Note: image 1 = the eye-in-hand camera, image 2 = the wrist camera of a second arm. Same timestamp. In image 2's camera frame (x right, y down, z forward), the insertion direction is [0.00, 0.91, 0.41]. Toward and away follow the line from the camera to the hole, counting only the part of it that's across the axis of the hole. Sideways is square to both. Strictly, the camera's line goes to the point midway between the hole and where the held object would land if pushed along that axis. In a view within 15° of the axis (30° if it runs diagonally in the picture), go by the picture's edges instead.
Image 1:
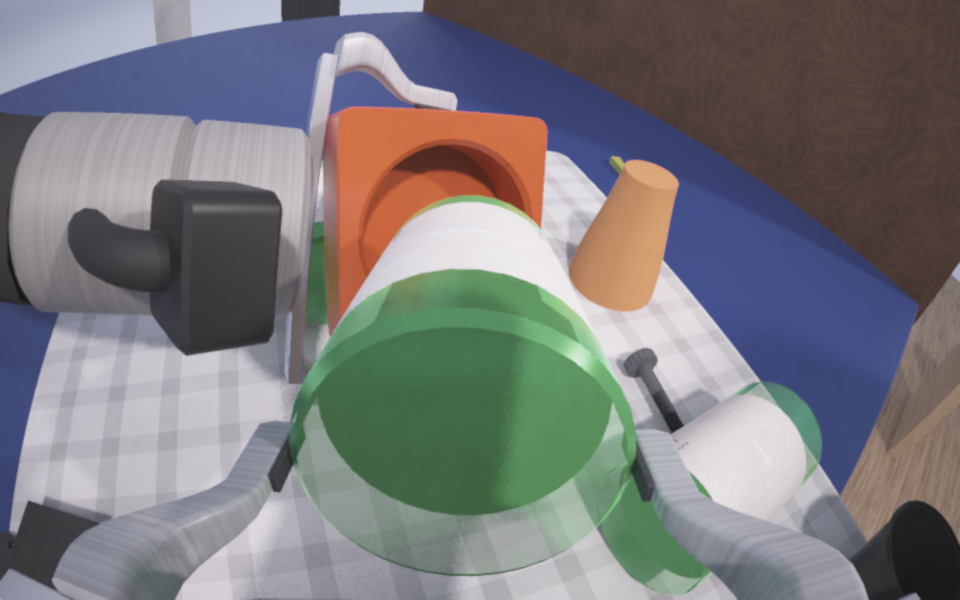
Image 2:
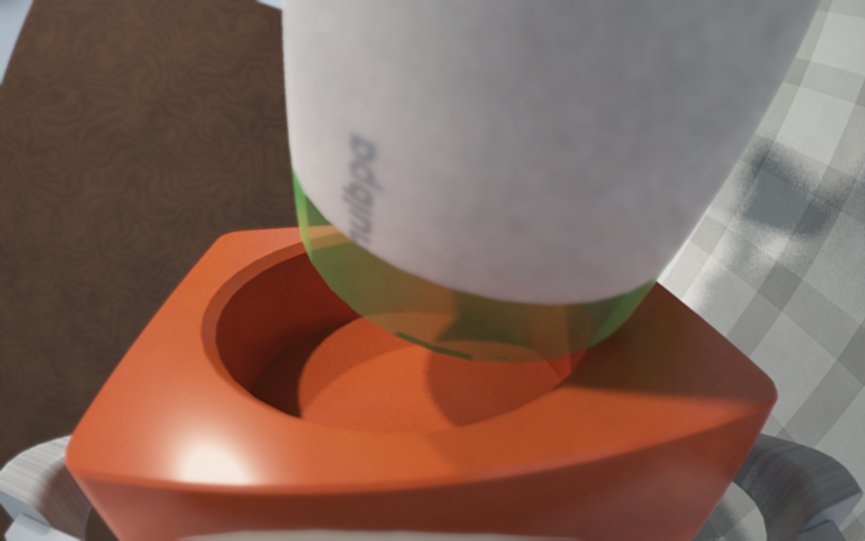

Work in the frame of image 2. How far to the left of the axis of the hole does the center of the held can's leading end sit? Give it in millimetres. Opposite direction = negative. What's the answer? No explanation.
-13.2

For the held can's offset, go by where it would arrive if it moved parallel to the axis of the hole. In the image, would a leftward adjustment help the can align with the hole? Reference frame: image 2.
Yes

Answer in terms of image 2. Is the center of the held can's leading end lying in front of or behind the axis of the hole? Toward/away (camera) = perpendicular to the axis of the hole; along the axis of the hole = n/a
behind

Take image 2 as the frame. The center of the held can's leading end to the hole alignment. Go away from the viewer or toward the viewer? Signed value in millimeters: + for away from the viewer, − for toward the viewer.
-3.7

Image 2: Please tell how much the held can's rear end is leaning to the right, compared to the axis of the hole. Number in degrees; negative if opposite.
7.9

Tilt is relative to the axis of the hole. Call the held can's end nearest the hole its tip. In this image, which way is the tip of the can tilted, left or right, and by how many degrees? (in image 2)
Left, 7.9 degrees

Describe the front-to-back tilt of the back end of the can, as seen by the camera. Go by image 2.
Leaning toward the camera

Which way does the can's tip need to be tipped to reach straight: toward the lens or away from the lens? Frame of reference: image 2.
Toward the lens, by 25.3°.

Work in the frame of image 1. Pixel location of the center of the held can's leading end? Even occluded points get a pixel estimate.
(470, 280)

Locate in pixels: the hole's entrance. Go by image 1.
(452, 234)

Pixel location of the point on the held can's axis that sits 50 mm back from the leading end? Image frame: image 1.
(466, 348)

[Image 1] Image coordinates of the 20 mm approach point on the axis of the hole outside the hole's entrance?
(476, 245)

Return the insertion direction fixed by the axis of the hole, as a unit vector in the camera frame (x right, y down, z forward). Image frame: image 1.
[-0.45, -0.29, 0.85]

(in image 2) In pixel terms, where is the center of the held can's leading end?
(480, 210)

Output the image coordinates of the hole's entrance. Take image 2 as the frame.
(401, 289)

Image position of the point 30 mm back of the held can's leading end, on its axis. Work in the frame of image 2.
(525, 41)

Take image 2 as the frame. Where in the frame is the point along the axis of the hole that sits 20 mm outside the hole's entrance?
(398, 173)

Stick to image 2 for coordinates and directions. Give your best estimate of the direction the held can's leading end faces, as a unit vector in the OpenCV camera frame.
[-0.13, 0.64, 0.75]

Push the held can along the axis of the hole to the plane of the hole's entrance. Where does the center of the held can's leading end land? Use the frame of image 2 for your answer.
(477, 280)

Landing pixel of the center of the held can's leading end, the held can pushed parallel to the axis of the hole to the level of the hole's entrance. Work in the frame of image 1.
(454, 271)
